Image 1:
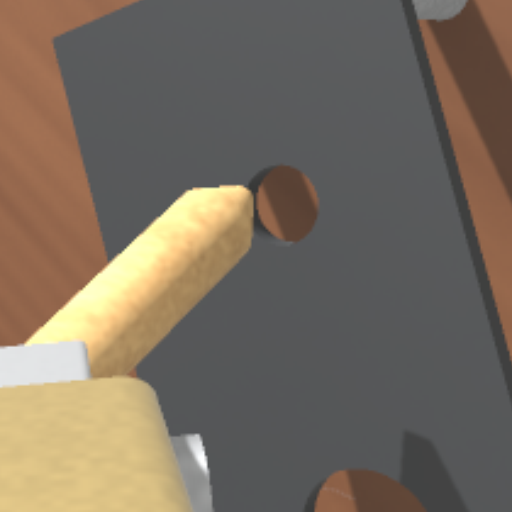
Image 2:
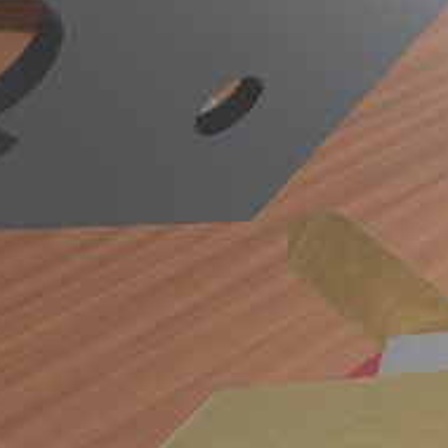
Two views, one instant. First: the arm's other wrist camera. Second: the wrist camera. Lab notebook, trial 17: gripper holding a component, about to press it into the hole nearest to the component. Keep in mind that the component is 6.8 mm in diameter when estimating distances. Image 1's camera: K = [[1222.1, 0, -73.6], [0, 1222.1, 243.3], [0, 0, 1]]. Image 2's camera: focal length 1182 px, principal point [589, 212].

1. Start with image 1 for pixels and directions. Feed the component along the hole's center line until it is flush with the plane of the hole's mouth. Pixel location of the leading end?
[309, 184]
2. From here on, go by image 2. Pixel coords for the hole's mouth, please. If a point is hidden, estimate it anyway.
[229, 106]
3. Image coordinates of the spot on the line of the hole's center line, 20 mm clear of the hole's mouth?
[377, 269]
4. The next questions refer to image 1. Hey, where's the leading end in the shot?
[243, 196]
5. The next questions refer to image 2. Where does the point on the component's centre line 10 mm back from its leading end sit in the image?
[362, 279]
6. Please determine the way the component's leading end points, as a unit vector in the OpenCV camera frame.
[-0.68, -0.43, 0.59]
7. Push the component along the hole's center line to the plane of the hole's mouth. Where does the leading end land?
[213, 133]
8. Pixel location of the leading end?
[297, 226]
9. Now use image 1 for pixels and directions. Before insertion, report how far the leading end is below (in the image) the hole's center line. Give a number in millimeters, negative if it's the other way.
-1.3
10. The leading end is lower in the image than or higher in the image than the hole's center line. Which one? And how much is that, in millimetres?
1.3 mm higher
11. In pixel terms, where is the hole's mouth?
[280, 205]
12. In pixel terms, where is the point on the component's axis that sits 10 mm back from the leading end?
[170, 266]
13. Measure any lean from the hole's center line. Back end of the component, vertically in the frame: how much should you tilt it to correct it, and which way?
26°, up
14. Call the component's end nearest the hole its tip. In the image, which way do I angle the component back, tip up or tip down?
Tip down
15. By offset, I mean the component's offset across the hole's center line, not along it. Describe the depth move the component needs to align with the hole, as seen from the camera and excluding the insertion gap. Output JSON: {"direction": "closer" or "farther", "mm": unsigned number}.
{"direction": "farther", "mm": 3.1}
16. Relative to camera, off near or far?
Near
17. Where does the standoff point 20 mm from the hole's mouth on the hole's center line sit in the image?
[158, 228]
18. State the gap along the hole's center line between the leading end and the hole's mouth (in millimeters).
11.8
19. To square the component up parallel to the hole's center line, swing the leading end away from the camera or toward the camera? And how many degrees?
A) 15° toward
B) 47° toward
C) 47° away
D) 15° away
D
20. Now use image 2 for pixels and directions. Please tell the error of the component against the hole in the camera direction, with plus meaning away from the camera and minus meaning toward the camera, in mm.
+2.1 mm
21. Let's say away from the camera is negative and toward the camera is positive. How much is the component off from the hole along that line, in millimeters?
-2.1 mm
